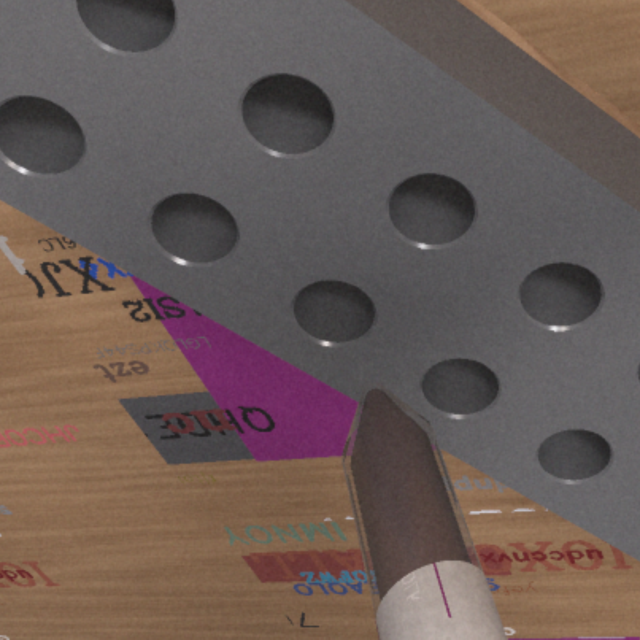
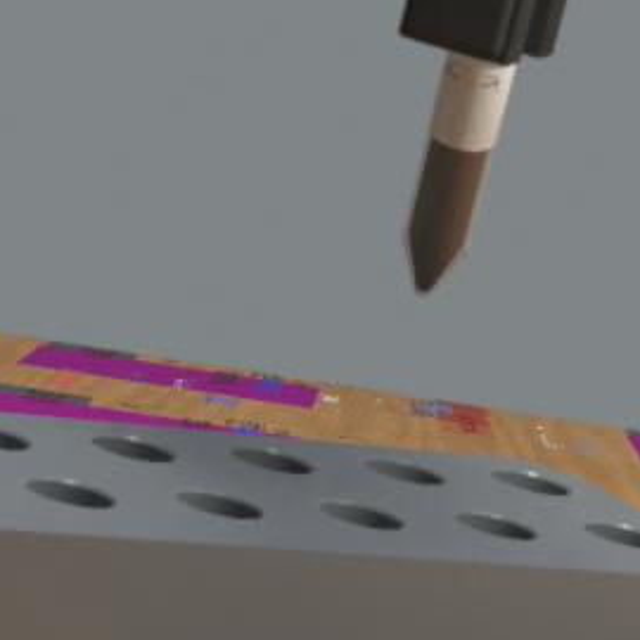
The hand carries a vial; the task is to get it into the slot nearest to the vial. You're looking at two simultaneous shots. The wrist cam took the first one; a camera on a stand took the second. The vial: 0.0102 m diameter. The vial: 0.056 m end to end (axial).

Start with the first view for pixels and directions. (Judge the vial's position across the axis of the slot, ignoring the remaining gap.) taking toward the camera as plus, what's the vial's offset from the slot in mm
-1.0 mm
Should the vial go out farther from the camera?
No
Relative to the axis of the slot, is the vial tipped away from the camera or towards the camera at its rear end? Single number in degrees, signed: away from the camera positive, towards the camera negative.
-7
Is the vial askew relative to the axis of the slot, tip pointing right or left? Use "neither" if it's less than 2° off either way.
left
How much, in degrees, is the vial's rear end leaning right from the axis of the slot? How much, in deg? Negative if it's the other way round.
18
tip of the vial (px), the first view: (373, 391)
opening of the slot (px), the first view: (431, 212)
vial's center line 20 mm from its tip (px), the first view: (412, 531)
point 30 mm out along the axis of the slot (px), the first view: (413, 357)
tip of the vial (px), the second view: (422, 292)
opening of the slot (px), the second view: (360, 514)
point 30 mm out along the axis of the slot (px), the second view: (408, 328)
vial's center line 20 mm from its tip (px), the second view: (450, 180)
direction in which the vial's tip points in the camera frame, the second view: [-0.20, 0.83, 0.53]
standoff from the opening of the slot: 35.1 mm
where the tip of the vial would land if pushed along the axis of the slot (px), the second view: (366, 509)
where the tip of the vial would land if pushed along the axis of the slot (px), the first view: (404, 213)
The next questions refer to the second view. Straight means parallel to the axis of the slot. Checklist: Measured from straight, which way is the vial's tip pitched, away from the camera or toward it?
The tip is pitched 19° away from the camera.
